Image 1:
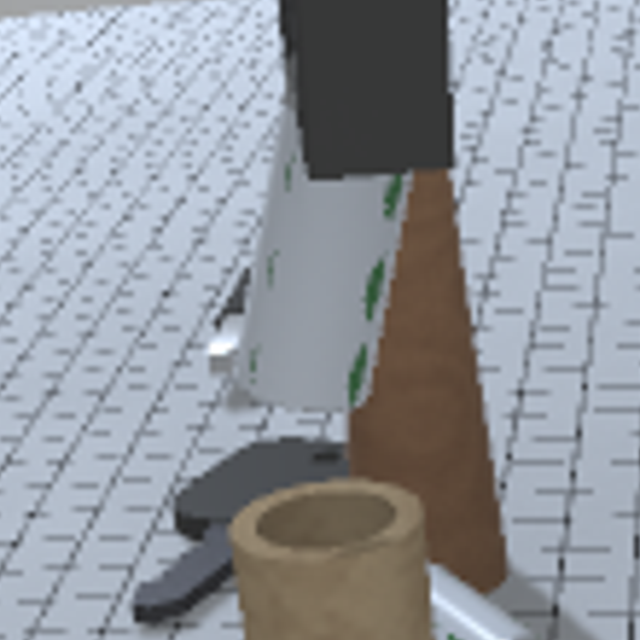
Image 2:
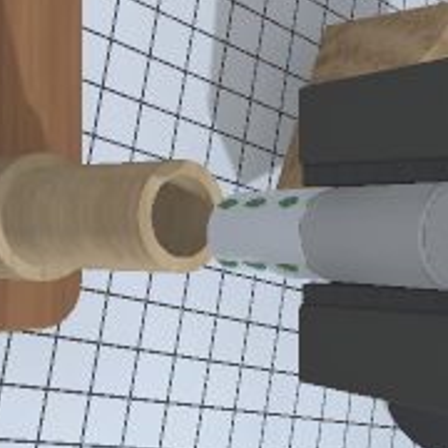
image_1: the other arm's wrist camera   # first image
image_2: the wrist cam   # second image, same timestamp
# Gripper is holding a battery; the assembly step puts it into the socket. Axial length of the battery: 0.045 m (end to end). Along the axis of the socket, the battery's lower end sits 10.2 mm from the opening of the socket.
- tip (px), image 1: [299, 390]
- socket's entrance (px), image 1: [326, 519]
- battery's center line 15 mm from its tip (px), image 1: [334, 205]
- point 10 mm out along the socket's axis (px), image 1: [312, 400]
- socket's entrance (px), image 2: [184, 216]
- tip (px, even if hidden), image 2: [242, 233]
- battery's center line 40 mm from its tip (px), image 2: [438, 235]
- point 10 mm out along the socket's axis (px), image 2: [236, 215]
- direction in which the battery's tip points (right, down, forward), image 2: [-0.59, 0.00, 0.80]
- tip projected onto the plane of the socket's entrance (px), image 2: [189, 232]
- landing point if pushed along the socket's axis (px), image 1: [312, 509]
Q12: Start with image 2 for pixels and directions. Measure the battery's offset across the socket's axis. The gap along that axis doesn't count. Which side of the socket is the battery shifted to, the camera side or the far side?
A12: The far side, 0.9 mm.
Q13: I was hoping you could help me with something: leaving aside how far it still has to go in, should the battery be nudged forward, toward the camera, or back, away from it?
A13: forward
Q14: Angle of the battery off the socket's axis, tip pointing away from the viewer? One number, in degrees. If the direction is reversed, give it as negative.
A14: 16
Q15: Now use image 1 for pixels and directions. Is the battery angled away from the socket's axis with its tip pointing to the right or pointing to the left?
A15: left
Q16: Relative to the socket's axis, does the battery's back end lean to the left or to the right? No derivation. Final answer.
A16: right
